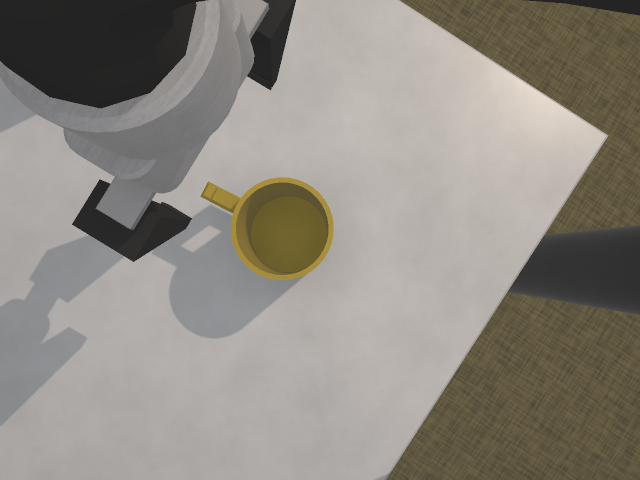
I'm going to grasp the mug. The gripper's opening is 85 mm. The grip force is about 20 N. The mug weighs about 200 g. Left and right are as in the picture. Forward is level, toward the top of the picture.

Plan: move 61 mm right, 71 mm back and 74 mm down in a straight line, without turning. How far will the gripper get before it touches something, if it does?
All the way
